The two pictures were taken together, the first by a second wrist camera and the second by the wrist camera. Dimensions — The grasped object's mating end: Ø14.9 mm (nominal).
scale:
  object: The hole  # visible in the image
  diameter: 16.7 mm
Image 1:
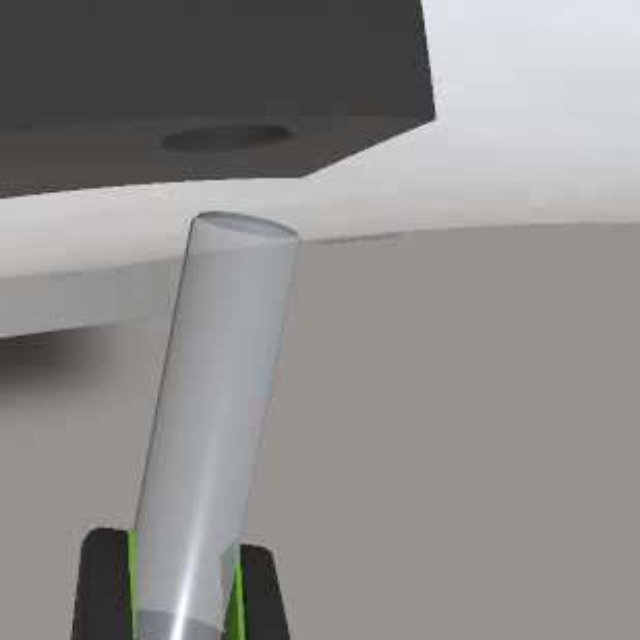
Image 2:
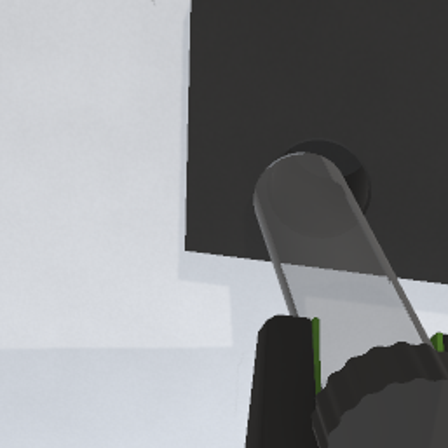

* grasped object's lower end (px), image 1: [247, 224]
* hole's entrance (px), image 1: [226, 139]
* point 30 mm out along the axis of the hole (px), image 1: [245, 363]
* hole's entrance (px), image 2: [319, 189]
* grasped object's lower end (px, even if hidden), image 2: [299, 194]
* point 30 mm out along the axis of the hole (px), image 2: [302, 265]
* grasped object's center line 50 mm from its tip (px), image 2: [376, 374]
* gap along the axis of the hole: 11.4 mm
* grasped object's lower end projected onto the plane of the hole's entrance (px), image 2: [305, 169]
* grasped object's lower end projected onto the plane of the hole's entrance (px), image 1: [239, 143]

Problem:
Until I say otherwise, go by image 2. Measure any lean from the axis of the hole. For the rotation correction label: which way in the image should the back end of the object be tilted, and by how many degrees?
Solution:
Left, 16°

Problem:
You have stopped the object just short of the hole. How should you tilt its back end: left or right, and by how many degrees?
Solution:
Left, 16°

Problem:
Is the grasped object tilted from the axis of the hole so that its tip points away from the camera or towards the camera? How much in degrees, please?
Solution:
0°

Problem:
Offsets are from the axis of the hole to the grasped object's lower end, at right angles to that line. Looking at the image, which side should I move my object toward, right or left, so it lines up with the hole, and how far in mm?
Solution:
Right, 3.0 mm

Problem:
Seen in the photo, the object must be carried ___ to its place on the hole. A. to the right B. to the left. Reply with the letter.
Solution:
A

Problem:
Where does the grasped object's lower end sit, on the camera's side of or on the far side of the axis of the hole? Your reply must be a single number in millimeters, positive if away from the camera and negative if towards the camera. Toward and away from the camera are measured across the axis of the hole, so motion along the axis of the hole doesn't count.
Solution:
-2.8

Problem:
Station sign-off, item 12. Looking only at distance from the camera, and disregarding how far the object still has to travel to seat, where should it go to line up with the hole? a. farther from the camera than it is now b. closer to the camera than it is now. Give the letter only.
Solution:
a

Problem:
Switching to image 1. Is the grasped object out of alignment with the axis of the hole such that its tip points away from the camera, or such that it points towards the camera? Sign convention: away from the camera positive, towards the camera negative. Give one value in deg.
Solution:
6
